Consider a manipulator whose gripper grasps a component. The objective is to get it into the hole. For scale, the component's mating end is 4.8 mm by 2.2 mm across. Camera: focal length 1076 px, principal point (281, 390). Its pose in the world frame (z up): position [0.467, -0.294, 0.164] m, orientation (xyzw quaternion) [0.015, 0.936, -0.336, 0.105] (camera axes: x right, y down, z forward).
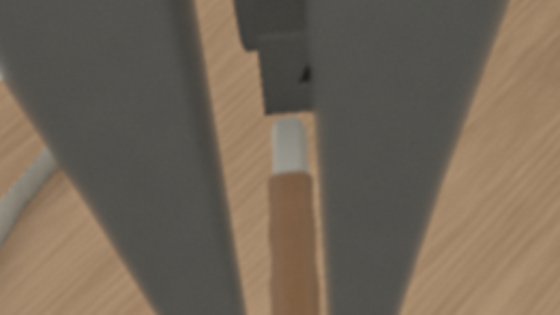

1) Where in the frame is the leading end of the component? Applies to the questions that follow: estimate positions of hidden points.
(288, 123)
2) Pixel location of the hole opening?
(320, 74)
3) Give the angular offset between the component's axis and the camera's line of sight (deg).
40°
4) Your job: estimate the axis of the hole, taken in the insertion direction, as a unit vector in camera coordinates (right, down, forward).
[-0.02, -0.81, 0.59]
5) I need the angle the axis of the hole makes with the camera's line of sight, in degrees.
37°
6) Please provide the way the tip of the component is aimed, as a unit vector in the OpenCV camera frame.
[-0.02, -0.81, 0.59]
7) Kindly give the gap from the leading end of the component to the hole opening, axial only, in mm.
2.3 mm
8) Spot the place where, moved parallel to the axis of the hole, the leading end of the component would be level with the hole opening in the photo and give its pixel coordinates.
(287, 112)
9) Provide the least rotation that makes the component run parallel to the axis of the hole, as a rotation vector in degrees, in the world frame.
[0, 0, 0]
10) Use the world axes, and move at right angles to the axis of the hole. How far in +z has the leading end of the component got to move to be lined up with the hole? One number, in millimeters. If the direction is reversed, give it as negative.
5.2
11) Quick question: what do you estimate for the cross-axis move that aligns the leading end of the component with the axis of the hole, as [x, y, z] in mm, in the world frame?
[-5.5, 0.0, 5.2]
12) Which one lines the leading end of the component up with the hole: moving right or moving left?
right
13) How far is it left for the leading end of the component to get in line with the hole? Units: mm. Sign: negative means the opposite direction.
-4.7
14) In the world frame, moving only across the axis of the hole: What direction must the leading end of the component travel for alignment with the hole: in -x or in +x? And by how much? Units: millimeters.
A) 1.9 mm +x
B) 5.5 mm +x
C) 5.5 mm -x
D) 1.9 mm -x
C
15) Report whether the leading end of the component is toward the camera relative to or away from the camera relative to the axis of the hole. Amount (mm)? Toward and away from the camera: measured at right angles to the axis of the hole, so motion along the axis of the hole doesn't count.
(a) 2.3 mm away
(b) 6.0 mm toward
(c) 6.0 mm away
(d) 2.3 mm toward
c
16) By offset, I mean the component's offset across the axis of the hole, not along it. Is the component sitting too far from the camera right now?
Yes
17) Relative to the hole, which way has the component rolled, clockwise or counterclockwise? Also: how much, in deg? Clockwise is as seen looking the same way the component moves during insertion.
counterclockwise, 3°
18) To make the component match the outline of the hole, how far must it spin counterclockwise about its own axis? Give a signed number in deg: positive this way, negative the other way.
-3
